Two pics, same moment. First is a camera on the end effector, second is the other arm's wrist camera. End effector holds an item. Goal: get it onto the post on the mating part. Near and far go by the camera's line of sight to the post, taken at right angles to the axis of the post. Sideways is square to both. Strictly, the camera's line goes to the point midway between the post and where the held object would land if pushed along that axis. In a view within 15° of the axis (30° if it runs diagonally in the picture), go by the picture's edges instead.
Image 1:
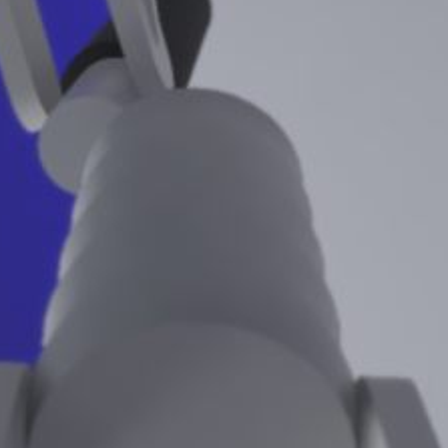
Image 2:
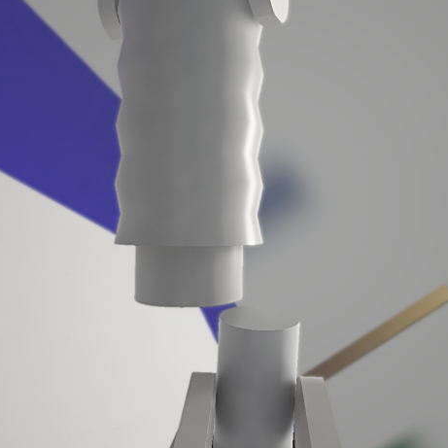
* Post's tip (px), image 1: (90, 147)
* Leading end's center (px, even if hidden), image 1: (193, 158)
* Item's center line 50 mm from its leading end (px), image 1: (192, 339)
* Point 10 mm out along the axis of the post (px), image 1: (78, 167)
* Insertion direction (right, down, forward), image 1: [0.07, -0.17, 0.98]
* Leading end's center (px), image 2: (189, 298)
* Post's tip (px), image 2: (259, 317)
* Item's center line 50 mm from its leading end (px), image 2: (191, 79)
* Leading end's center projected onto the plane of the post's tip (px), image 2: (188, 305)
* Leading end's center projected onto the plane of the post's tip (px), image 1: (193, 155)
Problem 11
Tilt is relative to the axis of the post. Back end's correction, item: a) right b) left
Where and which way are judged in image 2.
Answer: a
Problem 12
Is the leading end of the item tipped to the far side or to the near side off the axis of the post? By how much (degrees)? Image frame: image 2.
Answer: Near side, 6°
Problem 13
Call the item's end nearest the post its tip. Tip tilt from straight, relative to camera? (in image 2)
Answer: 6° toward the camera.
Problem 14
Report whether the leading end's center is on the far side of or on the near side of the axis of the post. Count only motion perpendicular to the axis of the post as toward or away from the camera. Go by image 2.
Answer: Far side
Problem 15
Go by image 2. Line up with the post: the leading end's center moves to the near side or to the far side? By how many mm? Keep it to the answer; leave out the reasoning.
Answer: Near side, 7.0 mm
